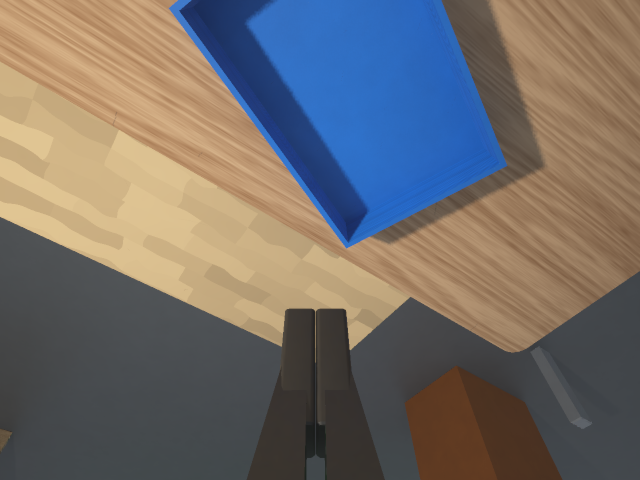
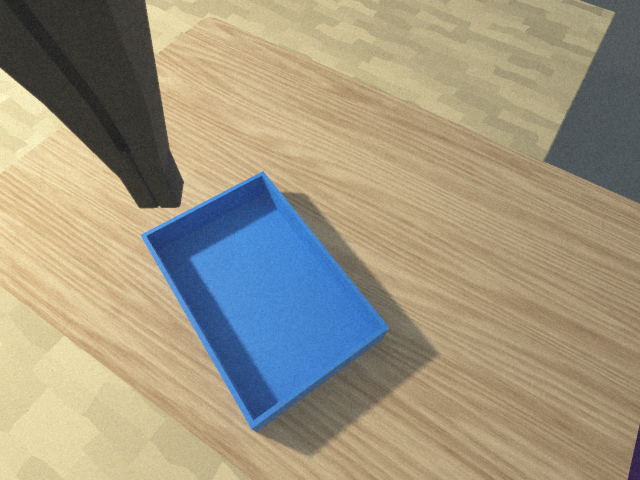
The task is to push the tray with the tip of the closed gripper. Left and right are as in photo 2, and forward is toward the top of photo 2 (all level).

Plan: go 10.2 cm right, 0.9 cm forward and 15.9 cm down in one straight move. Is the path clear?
Yes.
